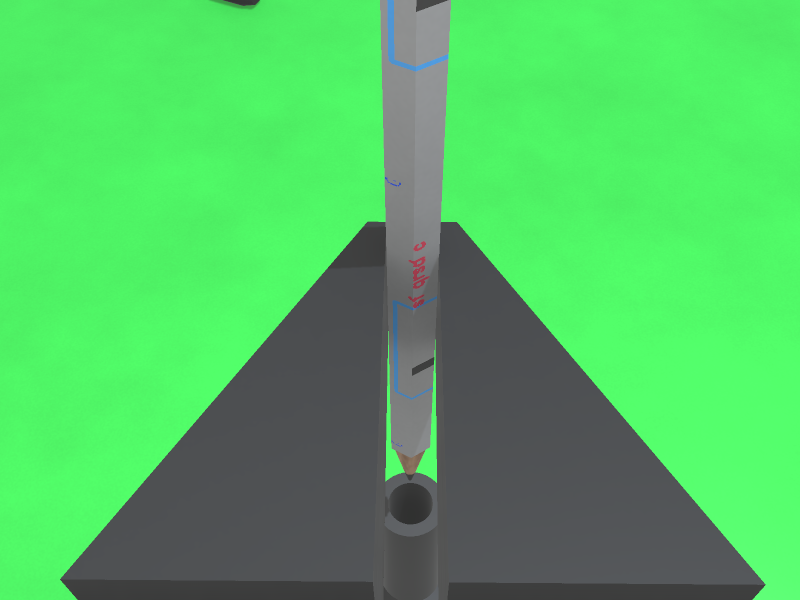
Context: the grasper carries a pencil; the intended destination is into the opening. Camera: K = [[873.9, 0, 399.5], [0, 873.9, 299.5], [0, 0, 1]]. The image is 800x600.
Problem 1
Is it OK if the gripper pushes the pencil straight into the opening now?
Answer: Yes. It's lined up and straight, so slide it straight in.

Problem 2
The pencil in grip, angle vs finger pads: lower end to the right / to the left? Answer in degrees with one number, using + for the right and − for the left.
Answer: 0
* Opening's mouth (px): (410, 503)
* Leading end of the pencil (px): (409, 478)
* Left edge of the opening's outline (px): (388, 503)
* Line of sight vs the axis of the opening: 25°
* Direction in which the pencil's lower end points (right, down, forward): [0.00, 0.62, 0.79]
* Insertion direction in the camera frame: [0.01, 0.62, 0.79]
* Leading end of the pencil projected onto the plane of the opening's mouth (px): (409, 504)
